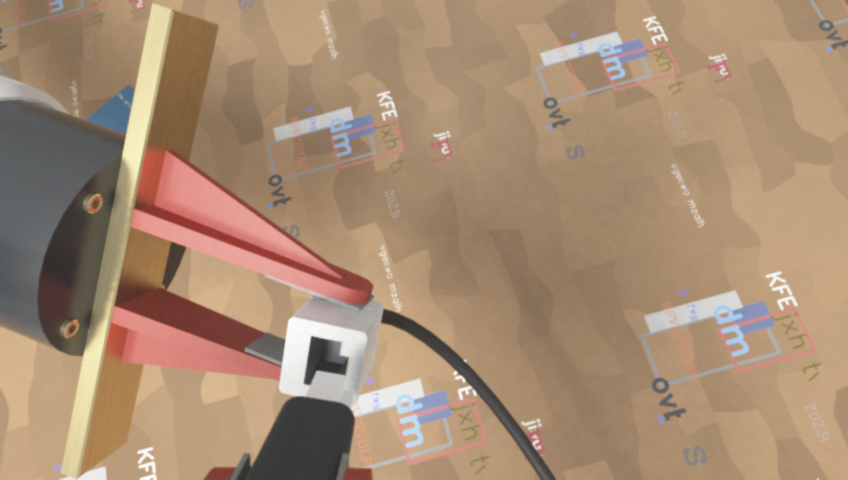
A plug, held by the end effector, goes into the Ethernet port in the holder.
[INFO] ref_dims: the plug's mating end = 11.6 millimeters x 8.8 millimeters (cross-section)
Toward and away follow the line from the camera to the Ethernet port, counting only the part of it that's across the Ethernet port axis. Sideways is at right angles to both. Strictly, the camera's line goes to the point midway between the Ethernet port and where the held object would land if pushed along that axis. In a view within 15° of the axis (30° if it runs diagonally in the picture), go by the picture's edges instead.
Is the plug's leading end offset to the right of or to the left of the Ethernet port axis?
right
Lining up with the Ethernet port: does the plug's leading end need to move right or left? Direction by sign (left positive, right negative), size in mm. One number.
5.1
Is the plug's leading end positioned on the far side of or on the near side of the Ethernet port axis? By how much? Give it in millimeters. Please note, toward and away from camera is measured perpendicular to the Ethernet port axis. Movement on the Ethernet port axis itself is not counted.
far side, 1.2 mm
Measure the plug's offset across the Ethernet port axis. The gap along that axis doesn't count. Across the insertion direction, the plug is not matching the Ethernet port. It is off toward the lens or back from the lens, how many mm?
Back from the lens, 1.2 mm.
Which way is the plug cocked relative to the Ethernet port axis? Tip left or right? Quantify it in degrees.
left, 4 deg
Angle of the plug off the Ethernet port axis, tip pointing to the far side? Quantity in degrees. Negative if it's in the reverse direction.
3
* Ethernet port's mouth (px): [322, 363]
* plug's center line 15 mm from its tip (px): [316, 431]
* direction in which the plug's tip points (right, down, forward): [0.00, -0.19, 0.98]
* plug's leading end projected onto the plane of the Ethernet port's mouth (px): [338, 378]
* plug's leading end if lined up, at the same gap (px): [310, 381]
